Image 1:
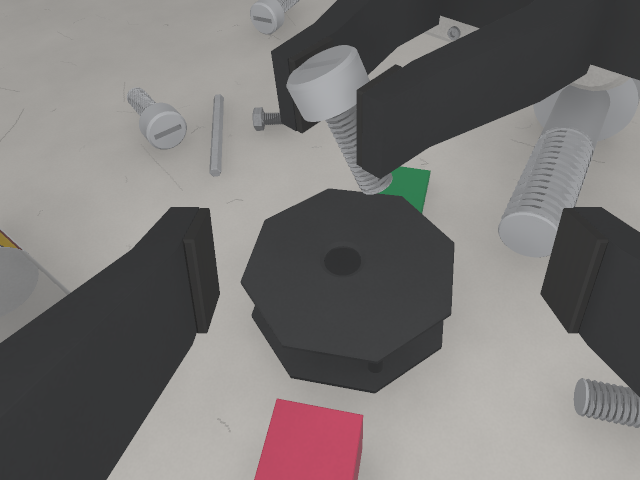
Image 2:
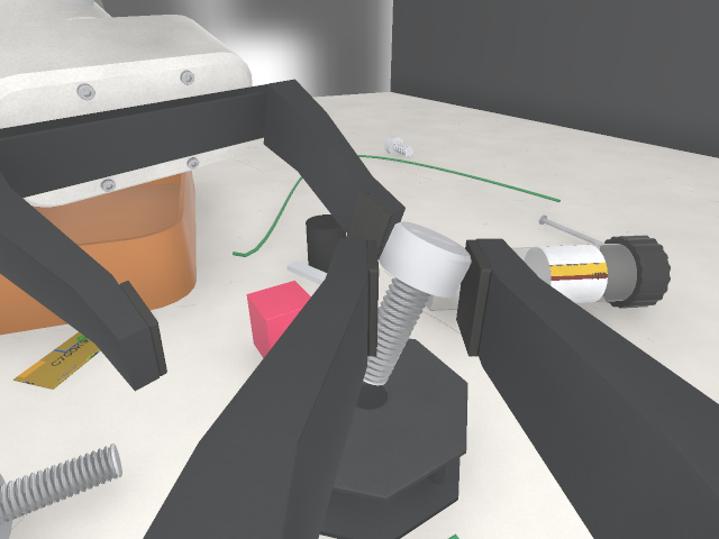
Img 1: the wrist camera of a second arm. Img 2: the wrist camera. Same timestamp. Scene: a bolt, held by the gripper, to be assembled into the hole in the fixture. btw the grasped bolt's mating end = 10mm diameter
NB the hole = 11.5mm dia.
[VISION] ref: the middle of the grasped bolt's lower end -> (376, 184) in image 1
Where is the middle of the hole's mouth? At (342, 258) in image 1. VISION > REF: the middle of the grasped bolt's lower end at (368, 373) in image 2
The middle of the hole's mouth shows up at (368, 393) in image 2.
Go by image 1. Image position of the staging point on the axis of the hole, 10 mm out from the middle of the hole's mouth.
(341, 237)
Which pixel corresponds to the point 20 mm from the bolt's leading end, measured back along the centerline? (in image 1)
(348, 126)
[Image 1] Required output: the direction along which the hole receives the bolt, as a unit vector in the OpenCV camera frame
[0.06, 0.65, 0.76]
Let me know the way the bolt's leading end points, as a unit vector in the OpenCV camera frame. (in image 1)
[0.44, 0.70, 0.57]
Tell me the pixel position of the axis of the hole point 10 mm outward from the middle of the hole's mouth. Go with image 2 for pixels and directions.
(369, 367)
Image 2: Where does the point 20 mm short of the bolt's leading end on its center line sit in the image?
(402, 305)
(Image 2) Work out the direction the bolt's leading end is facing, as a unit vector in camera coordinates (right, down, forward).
[-0.39, 0.87, 0.30]
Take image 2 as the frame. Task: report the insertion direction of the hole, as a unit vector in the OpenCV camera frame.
[0.00, 0.88, 0.48]
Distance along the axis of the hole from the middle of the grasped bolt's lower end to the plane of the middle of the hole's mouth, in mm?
21.0 mm
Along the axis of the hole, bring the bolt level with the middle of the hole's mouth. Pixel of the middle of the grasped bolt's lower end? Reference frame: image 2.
(368, 432)
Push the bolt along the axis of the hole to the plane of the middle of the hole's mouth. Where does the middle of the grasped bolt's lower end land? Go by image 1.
(374, 232)
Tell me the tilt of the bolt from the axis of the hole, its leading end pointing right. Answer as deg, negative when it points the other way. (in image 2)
-22
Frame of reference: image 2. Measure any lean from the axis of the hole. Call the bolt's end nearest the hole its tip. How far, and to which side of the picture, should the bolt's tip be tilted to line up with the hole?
22° to the right
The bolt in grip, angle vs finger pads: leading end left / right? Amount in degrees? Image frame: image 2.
23° left
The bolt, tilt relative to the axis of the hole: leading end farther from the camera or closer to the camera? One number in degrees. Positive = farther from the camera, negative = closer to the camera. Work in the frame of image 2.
-10
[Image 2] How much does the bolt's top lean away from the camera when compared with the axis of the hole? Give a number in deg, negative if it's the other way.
10
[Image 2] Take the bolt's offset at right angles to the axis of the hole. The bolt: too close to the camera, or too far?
Too close
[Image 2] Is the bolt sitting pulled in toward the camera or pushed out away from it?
Pulled in toward the camera, 14.8 mm.
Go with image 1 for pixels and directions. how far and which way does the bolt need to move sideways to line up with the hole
10.1 mm left
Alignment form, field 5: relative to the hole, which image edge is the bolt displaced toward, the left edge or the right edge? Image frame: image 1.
Right edge
